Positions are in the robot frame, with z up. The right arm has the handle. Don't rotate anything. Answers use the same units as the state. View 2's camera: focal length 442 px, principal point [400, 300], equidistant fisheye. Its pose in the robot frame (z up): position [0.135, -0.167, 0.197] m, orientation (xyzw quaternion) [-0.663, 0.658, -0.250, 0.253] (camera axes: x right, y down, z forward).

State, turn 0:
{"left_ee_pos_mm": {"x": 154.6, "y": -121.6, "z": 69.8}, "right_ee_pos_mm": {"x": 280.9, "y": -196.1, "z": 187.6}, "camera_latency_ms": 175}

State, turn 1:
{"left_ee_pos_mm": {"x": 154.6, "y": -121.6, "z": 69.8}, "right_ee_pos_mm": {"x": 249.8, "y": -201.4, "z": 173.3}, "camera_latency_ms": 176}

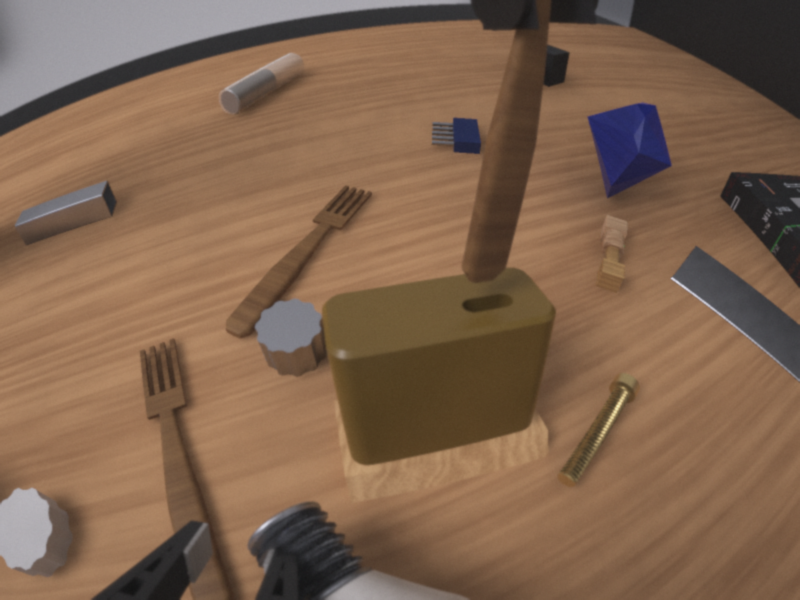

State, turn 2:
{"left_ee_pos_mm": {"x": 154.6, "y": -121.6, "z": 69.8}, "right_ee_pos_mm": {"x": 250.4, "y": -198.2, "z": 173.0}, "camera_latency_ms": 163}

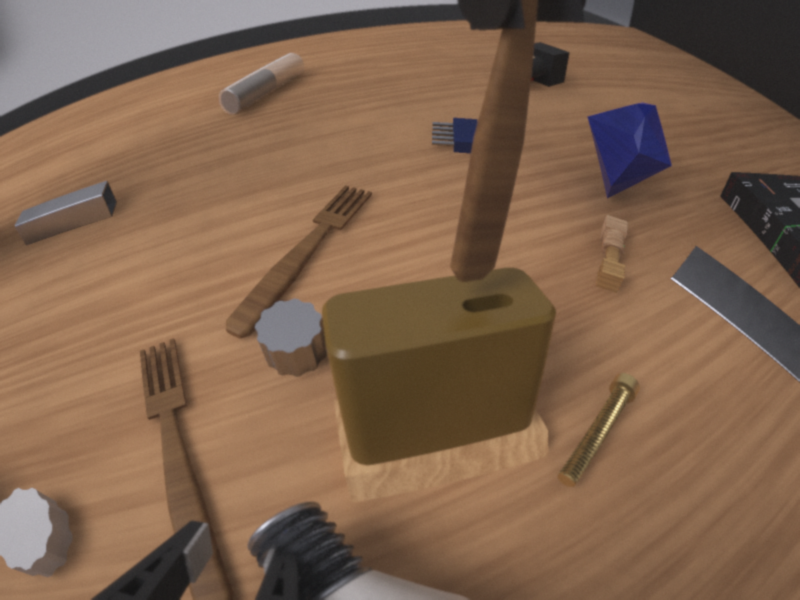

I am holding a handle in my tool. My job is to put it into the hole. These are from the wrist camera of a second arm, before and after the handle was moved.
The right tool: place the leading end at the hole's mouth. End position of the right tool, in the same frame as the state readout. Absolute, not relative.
{"x": 246.1, "y": -203.8, "z": 166.7}
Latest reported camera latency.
163 ms
